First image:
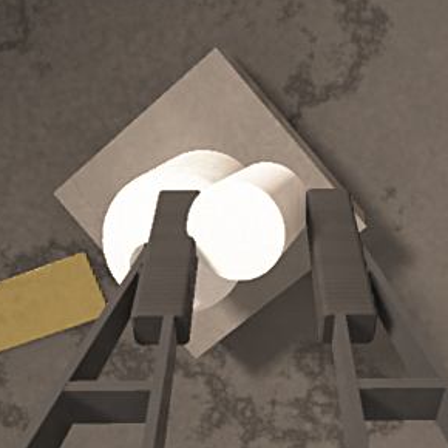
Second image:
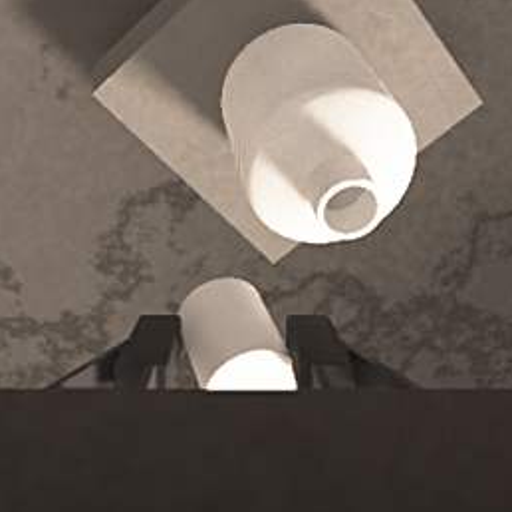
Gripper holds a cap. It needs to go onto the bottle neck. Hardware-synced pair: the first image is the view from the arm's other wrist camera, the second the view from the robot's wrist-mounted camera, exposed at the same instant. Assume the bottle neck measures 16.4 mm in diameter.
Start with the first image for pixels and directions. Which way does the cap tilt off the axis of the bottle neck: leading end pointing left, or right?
Right

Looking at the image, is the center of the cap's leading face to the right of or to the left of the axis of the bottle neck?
Right

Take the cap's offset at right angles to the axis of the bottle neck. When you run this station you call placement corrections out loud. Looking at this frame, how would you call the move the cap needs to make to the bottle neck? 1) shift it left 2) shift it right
1

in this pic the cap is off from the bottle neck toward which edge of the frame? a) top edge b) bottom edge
a

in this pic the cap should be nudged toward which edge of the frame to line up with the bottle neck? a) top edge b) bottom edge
b

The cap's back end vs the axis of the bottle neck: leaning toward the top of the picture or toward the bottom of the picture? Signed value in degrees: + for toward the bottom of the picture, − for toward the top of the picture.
-1
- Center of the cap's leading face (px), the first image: (268, 204)
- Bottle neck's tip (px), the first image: (153, 265)
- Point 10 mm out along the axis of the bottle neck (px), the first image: (141, 278)
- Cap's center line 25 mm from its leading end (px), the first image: (236, 229)
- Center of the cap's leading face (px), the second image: (219, 312)
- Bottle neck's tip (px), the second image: (350, 210)
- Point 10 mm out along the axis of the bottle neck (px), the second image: (362, 233)
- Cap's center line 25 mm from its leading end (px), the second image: (251, 385)
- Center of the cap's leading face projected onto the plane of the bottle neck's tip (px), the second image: (215, 289)
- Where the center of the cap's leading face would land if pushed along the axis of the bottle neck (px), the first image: (272, 196)

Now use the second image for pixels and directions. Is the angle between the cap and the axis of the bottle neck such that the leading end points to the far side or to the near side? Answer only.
Near side
